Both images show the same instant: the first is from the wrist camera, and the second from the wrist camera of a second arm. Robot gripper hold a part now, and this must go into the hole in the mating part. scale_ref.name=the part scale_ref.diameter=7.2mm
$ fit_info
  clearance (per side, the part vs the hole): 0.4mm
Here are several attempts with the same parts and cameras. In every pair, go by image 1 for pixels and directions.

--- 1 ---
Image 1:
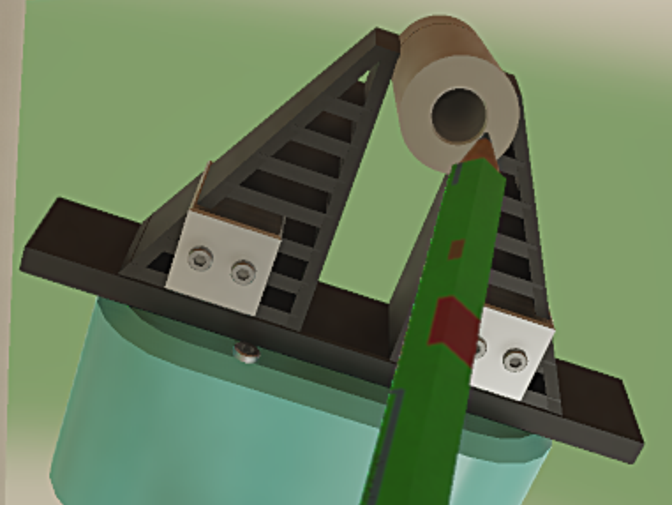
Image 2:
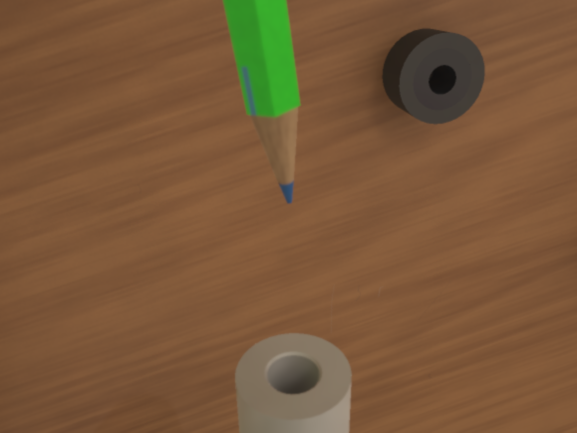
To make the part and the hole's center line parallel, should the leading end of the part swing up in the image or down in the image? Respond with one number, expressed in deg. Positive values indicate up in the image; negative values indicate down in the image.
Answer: -10
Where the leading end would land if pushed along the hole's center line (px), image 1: (466, 93)
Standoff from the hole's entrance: 26.7 mm

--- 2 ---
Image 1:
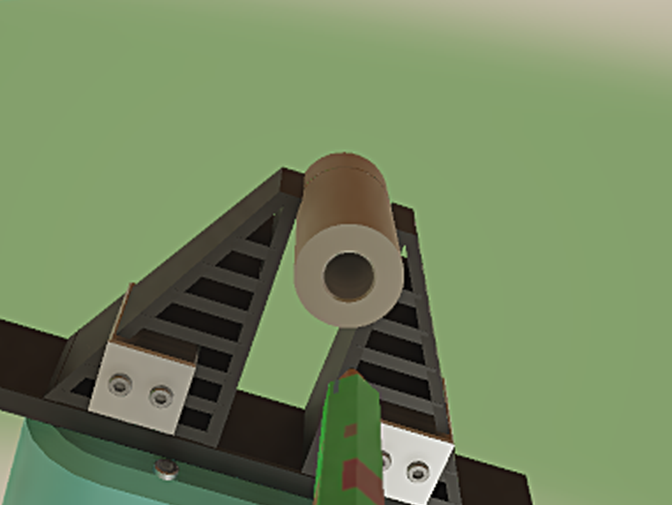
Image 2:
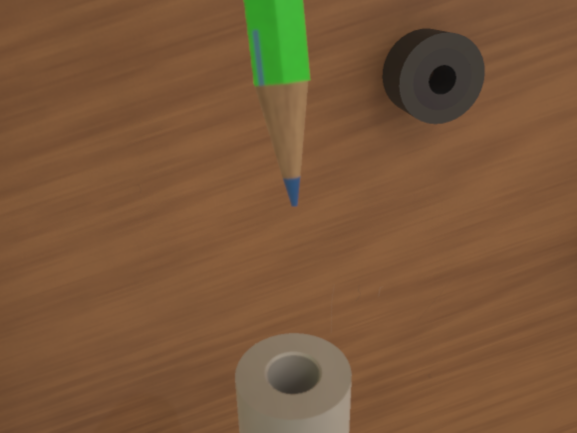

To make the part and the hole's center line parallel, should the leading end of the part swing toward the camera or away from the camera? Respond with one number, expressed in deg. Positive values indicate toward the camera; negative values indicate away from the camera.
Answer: 10
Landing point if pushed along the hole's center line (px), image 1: (346, 292)
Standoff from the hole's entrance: 29.0 mm
